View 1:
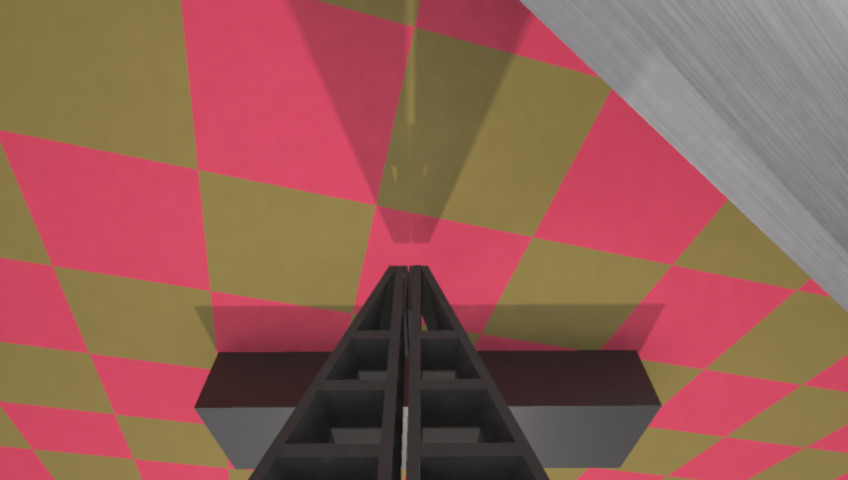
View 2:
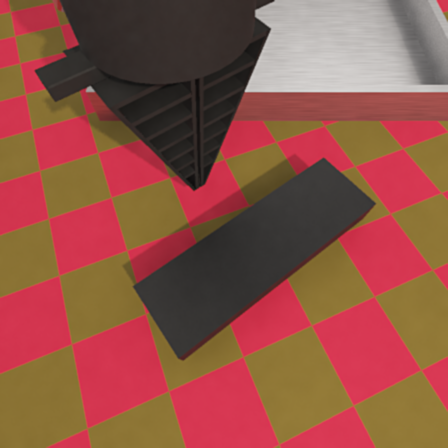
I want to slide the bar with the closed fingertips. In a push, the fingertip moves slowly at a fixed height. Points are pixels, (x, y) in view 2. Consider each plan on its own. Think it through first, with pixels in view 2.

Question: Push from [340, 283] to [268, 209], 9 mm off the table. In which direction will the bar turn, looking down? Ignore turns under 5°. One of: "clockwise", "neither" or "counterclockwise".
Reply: Center of mass: [260, 248]
Looking along the push, its line passes 22 mm right of the center of mass.
Pushing on the right turns it counterclockwise.
Answer: counterclockwise

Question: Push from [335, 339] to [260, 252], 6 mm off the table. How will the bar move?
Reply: Center of mass: [260, 248]
The line of the push goes through the center of mass.
That leaves almost no lever to turn it.
Answer: It slides along with almost no turn.

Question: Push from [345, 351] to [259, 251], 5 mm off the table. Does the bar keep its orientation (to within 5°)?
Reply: Center of mass: [260, 248]
The line of the push goes through the center of mass.
That leaves almost no lever to turn it.
Answer: Yes

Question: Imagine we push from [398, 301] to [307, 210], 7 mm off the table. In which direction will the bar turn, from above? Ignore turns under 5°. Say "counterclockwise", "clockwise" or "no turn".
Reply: Center of mass: [260, 248]
Looking along the push, its line passes 42 mm right of the center of mass.
Pushing on the right turns it counterclockwise.
Answer: counterclockwise

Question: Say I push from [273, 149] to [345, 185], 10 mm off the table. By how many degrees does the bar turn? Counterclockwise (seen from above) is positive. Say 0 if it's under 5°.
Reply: Center of mass: [260, 248]
Looking along the push, its line passes 69 mm left of the center of mass.
Pushing on the left turns it clockwise.
Answer: -19
